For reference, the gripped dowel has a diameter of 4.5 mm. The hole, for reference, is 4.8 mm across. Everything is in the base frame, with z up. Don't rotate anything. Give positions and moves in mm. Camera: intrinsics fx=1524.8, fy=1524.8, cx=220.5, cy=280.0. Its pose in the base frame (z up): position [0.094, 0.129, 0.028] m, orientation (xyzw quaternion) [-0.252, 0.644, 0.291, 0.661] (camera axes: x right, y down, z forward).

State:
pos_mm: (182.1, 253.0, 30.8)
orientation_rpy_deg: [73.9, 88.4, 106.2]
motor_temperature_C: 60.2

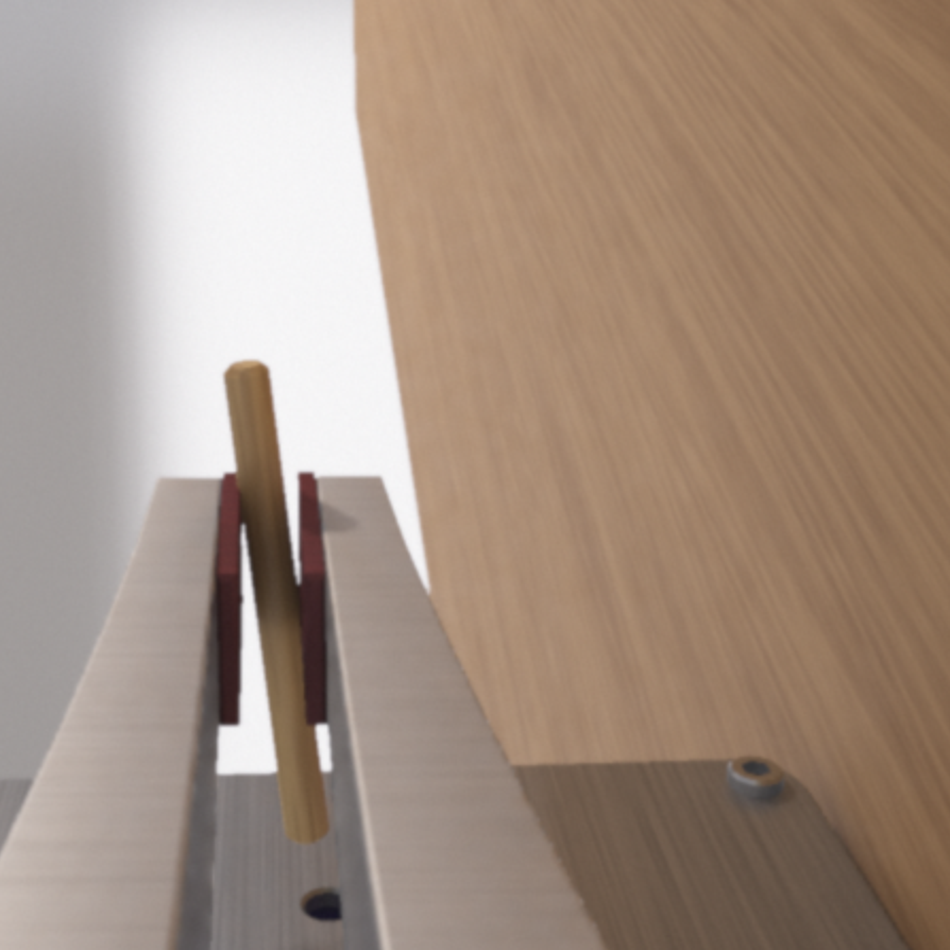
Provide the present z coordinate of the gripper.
30.8 mm
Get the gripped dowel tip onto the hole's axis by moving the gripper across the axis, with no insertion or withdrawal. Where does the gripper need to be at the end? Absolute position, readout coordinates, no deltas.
(181.4, 252.5, 29.1)
